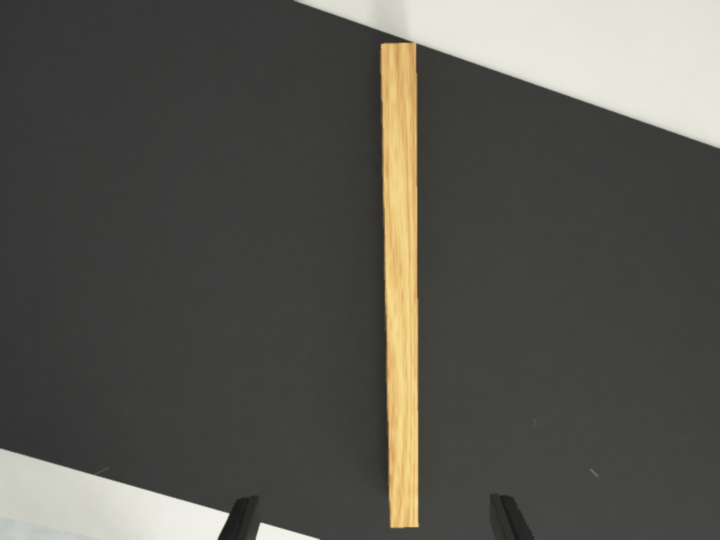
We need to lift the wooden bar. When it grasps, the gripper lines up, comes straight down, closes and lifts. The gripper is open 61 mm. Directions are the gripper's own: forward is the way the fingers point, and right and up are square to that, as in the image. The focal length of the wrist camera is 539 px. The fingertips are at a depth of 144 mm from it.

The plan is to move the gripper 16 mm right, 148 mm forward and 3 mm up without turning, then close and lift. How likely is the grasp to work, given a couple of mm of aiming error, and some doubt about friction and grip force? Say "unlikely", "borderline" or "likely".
unlikely

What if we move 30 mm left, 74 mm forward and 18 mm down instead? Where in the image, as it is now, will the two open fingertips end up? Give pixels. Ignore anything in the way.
(224, 425) and (373, 423)

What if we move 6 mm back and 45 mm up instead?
(242, 359) and (502, 356)
